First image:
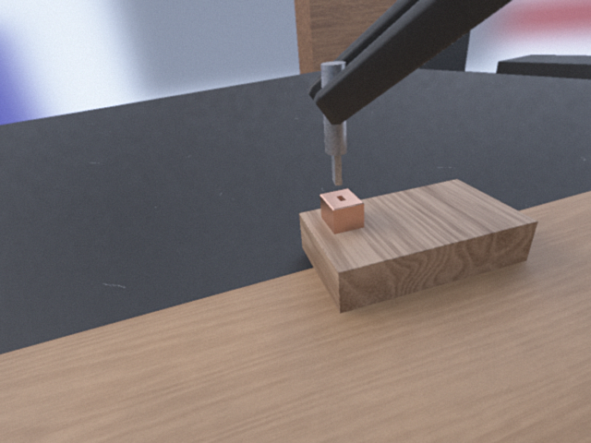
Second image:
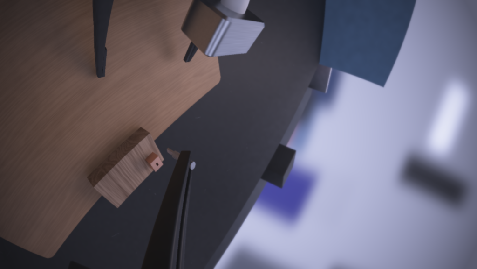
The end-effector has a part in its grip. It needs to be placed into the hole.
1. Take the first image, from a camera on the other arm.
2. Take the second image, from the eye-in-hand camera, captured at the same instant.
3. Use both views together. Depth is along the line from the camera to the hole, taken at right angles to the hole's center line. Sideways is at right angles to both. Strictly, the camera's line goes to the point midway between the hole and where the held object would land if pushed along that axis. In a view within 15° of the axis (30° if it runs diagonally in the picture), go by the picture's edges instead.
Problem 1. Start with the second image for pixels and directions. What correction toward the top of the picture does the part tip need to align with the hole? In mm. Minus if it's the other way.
-16.9

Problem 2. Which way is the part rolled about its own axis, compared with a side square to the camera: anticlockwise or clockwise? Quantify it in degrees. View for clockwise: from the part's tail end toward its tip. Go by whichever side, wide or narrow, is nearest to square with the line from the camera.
Unclear from this view: probably between 71.0° clockwise and 16.0° anticlockwise. I'd look again from closer, or from another side.

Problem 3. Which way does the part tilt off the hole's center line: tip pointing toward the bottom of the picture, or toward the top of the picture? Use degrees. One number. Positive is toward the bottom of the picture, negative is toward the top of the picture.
0.0

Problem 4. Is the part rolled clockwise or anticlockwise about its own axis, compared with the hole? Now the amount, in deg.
Can't tell exactly from this view: probably between 18.0° clockwise and 11.0° anticlockwise. I'd look again from closer, or from another side.

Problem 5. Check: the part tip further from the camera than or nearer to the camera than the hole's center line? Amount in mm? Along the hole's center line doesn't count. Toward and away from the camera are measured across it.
nearer, 18.8 mm

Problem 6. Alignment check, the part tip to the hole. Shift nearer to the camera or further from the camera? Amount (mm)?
further, 18.8 mm

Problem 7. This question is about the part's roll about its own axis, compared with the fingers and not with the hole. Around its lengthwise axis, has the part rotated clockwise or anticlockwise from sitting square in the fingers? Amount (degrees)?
Can't tell exactly from this view: somewhere between 15.0° clockwise and 14.0° anticlockwise. I'd look again from closer, or from another side.
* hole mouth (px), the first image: (341, 198)
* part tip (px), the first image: (337, 182)
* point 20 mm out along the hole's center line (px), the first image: (339, 145)
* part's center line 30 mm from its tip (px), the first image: (333, 67)
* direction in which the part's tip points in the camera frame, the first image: [0.09, 0.87, 0.49]
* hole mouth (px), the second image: (157, 164)
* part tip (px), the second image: (167, 149)
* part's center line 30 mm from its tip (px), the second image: (192, 165)
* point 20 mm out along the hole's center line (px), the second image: (170, 173)
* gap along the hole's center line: 17.3 mm
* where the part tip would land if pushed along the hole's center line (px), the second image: (156, 142)
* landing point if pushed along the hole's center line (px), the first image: (339, 234)
